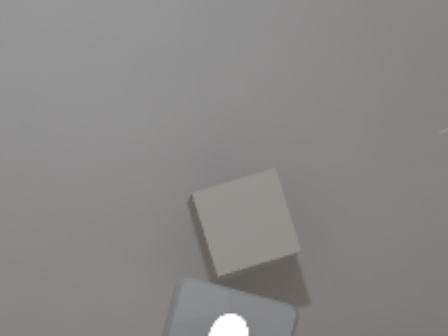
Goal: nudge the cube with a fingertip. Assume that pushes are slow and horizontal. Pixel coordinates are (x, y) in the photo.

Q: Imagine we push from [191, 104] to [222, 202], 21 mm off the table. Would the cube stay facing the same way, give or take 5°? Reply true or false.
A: false
